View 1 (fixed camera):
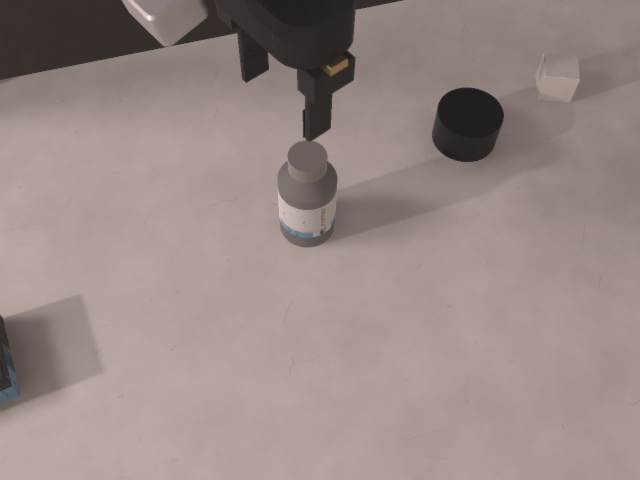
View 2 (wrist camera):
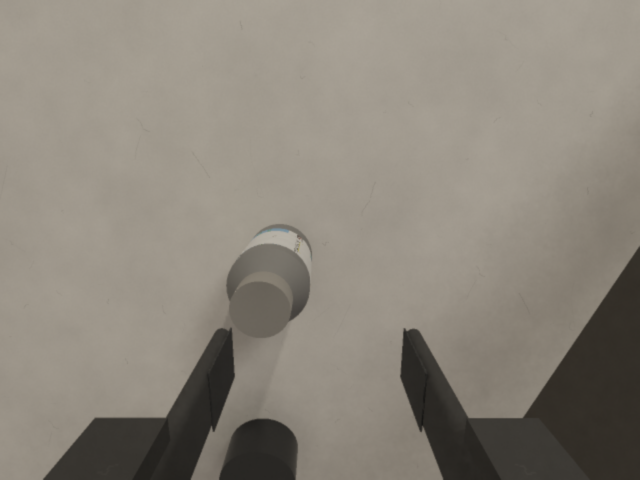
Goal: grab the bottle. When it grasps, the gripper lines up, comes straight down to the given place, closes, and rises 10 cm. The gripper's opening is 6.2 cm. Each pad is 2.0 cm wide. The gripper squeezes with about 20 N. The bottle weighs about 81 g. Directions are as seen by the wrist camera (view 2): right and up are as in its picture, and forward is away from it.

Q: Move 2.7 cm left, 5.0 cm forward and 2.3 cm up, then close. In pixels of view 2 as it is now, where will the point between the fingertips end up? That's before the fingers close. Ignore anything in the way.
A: (265, 275)

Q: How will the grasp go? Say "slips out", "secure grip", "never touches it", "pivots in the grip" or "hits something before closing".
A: secure grip

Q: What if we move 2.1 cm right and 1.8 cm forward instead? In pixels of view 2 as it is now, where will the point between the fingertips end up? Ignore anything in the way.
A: (368, 339)

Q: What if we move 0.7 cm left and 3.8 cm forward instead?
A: (304, 327)

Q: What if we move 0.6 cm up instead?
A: (317, 335)

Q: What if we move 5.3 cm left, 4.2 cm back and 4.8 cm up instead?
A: (106, 212)

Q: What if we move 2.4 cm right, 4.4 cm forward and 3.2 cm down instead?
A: (366, 389)

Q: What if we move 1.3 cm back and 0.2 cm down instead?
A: (317, 372)

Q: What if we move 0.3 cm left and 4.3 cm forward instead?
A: (311, 324)
